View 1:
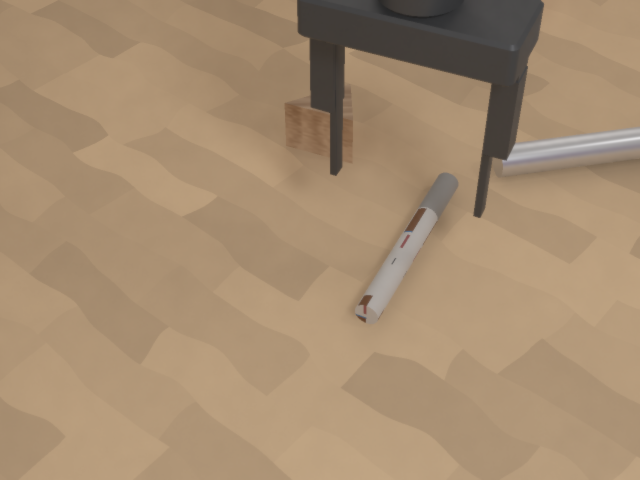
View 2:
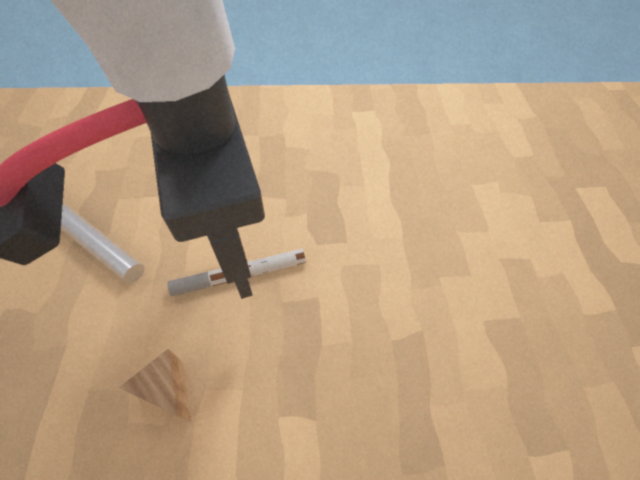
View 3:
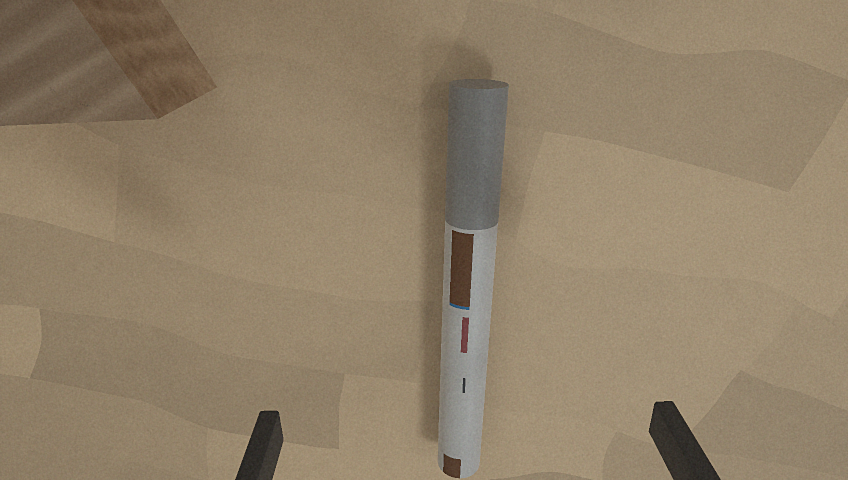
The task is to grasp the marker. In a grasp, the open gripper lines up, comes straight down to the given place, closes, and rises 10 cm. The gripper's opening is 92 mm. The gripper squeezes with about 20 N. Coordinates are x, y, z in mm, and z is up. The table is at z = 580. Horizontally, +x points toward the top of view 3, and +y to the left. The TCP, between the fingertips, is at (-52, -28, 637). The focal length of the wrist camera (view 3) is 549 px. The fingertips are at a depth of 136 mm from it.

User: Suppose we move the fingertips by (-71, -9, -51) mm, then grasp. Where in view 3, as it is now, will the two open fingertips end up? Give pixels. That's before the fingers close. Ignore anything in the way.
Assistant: (353, 470) and (591, 464)

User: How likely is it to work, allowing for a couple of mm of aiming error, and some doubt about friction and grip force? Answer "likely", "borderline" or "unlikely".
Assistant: borderline

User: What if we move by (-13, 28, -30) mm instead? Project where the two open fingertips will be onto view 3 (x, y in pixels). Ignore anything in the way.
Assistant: (215, 388) and (515, 380)

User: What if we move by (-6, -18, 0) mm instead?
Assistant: (356, 443) and (718, 434)

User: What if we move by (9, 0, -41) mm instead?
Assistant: (307, 306) and (605, 299)
